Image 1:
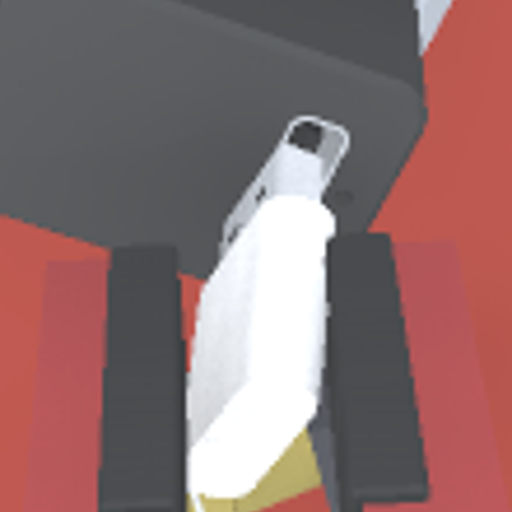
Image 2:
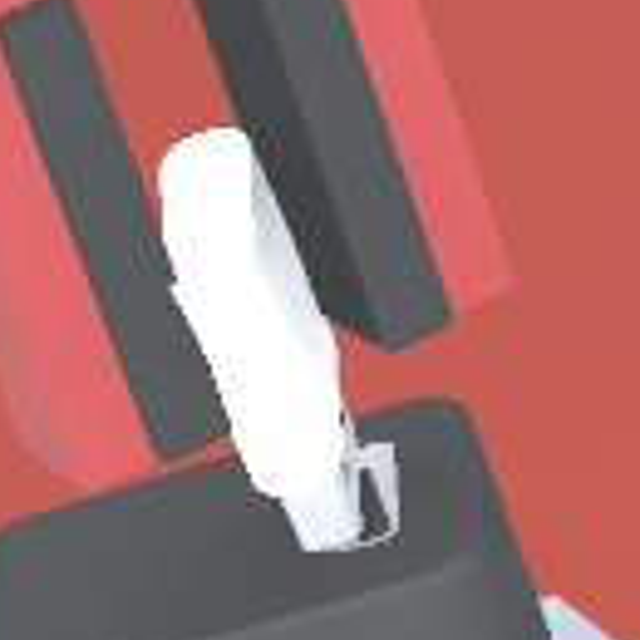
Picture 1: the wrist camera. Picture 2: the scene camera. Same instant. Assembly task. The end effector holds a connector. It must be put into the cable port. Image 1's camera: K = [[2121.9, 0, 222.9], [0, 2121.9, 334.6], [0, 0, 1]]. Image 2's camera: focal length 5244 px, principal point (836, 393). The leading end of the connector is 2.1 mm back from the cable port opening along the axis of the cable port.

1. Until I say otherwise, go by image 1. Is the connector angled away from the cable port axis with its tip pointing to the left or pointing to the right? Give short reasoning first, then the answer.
Tip at (273, 193)
30 mm back along its center line: (248, 422)
If it were straight, that would be at (272, 384)
The difference has a component of 25.5 px to the left
At about 10.59 px/mm, that's 25.5 / 10.59 = 2.4 mm
Its rear end leans asin(2.4 / 30) = 5° that way, so its tip points to the right
Answer: Right
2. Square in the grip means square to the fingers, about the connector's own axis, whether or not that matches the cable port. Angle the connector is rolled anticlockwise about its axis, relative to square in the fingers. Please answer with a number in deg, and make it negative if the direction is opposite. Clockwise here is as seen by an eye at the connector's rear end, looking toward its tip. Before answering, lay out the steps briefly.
Across its tip, its midline runs from (250, 185) to (296, 202)
Square in the fingers, that would run from (248, 192) to (298, 194)
So it's rolled about 27° clockwise
Answer: -27
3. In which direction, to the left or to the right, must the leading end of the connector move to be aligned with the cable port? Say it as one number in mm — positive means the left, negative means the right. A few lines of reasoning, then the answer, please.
Tip at (273, 193), cable port at (294, 181)
Gap along the axis ≈ 2.1 mm
Pushed straight in, it lands at (273, 181)
Its miss has a component of 21.0 px to the left
Scale that way ≈ 9.53 px/mm
Offset = 21.0 / 9.53 = 2.2 mm
Answer: -2.2
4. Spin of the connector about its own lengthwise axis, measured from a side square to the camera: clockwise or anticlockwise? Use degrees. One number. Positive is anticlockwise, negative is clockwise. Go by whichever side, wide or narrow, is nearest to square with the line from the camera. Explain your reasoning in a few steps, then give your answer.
Across its tip, its midline runs from (250, 185) to (296, 202)
Square to the camera, that would run from (248, 191) to (298, 196)
So it's rolled about 21° clockwise
Answer: -21
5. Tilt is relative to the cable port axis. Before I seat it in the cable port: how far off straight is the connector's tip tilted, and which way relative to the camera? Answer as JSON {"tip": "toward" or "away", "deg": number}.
{"tip": "toward", "deg": 10}
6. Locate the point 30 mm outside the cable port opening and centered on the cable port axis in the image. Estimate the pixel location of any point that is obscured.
(296, 370)
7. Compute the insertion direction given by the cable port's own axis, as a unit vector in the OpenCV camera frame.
[0.02, -0.65, 0.76]
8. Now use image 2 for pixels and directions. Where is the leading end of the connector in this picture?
(329, 488)
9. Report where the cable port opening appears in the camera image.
(359, 496)
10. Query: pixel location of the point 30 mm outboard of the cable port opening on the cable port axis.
(245, 199)
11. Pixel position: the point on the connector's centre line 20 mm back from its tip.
(254, 317)
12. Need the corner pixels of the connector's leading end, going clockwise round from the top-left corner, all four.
(297, 438), (355, 422), (363, 540), (303, 556)
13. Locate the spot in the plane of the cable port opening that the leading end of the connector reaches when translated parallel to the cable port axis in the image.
(337, 508)
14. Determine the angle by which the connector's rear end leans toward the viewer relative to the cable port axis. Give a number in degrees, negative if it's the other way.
11
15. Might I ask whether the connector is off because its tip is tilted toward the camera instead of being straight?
No
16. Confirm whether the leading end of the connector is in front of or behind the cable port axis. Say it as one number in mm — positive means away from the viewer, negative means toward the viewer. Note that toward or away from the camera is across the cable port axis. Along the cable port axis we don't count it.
-0.5
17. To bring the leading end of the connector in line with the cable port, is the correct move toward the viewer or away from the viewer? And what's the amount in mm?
Away, 0.5 mm
